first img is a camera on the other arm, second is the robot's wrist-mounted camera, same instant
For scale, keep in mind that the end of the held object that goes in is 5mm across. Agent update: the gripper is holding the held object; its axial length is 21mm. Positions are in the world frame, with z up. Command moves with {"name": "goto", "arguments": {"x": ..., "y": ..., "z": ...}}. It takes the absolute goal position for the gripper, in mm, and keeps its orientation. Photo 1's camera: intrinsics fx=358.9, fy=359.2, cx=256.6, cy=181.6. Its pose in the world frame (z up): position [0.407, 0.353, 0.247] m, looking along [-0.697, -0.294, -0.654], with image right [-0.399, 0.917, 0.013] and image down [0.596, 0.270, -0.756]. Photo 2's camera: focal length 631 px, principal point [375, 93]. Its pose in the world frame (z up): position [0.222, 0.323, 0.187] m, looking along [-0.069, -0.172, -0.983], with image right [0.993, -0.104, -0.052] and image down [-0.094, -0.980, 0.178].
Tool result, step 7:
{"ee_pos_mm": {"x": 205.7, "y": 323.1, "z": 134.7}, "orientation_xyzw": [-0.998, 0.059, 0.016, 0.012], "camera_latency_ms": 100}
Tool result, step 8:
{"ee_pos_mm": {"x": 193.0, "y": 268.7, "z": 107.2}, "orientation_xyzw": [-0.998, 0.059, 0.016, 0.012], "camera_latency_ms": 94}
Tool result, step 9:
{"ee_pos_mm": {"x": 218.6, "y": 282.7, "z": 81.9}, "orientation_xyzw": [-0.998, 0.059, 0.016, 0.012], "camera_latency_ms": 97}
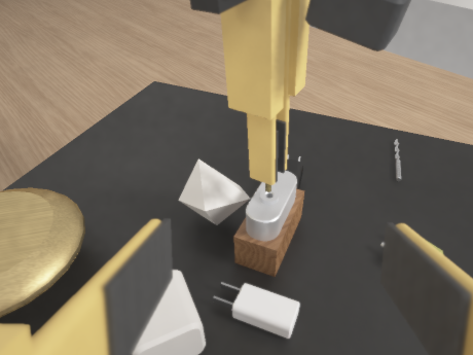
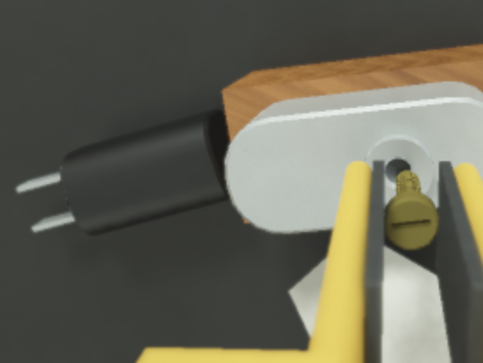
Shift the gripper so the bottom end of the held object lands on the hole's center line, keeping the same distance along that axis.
{"name": "goto", "arguments": {"x": 216.6, "y": 283.0, "z": 81.9}}
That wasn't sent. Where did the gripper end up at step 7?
{"x": 205.7, "y": 323.1, "z": 134.7}
